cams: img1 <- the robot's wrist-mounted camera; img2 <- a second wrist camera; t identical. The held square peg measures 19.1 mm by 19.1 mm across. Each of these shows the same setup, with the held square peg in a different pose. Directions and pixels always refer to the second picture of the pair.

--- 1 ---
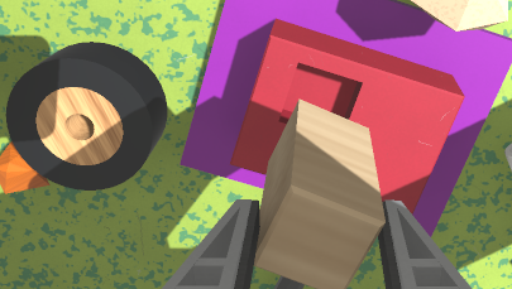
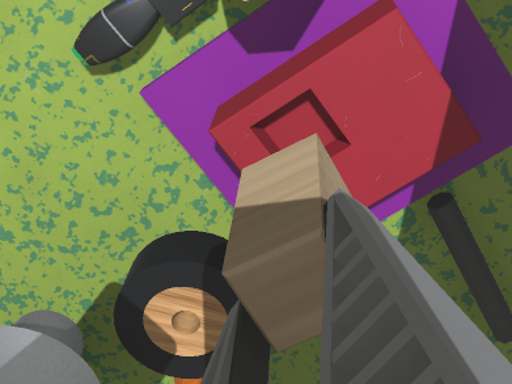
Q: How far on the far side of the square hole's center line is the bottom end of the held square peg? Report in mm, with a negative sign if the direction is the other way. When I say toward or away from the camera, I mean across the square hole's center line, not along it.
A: -0.1

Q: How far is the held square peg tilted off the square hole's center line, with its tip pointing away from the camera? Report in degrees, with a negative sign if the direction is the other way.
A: +0.6

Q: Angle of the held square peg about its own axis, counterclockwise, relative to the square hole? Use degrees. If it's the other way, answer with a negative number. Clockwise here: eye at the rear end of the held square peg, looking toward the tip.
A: -6.8
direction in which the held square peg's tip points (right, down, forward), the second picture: [-0.01, -0.33, 0.94]

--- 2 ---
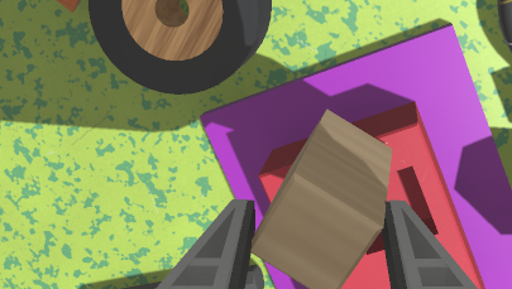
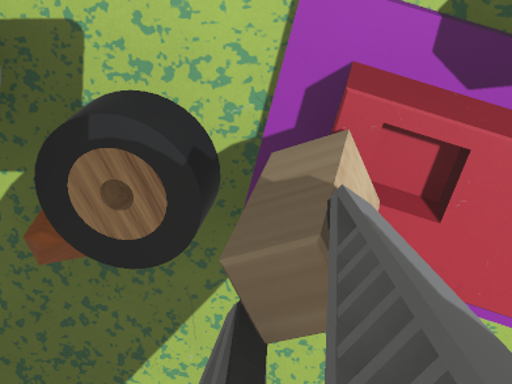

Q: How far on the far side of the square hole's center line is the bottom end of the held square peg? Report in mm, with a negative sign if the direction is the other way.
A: +2.7

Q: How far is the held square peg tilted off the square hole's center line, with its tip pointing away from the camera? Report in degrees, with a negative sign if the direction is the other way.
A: -2.0
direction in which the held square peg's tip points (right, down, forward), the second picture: [0.18, -0.38, 0.91]

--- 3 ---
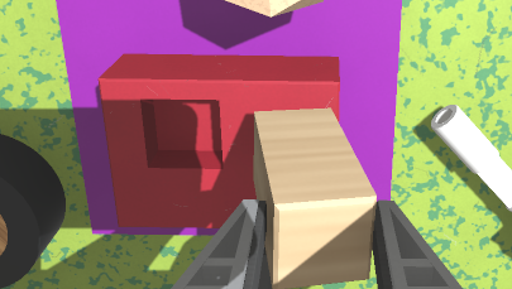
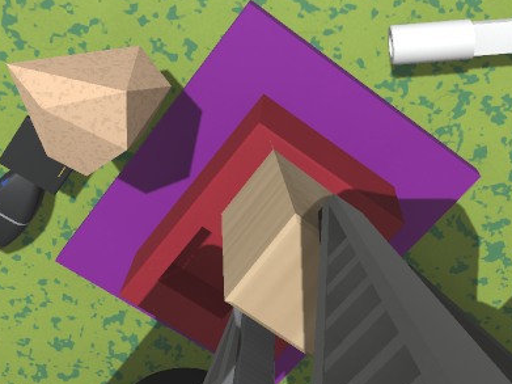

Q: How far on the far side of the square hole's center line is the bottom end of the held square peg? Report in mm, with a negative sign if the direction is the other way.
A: -25.0

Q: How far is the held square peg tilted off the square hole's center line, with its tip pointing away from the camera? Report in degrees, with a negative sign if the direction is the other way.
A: +10.9

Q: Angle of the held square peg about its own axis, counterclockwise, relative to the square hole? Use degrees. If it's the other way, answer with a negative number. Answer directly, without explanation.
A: -2.1
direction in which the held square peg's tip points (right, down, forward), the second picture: [-0.15, -0.18, 0.97]

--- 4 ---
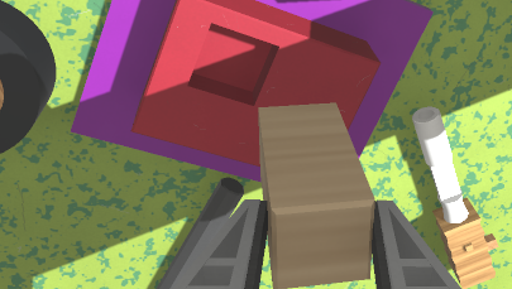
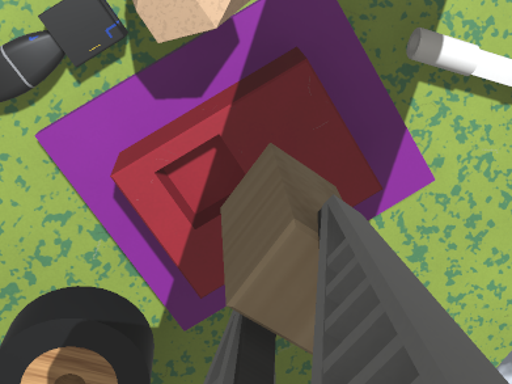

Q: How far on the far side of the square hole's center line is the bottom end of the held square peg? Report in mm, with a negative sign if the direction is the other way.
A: -4.5

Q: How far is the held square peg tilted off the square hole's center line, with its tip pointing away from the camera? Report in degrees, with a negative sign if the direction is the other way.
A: 0.0

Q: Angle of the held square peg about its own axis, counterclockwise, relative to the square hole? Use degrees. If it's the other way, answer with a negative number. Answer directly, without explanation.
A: +22.8
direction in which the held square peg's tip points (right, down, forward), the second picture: [-0.16, -0.24, 0.96]
